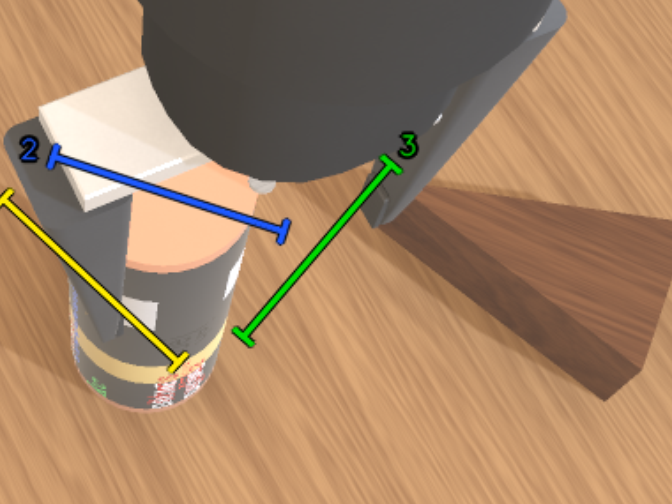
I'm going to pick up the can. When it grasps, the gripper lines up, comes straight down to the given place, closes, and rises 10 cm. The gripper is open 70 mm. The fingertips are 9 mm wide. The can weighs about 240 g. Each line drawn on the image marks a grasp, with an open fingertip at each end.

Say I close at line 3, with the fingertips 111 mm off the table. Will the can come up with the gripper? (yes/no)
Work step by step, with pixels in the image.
Open fingertips: (243, 336) and (391, 164)
Way in: clear.
Between the pads: nothing. They close 11 mm to the side of it.
Answer: no
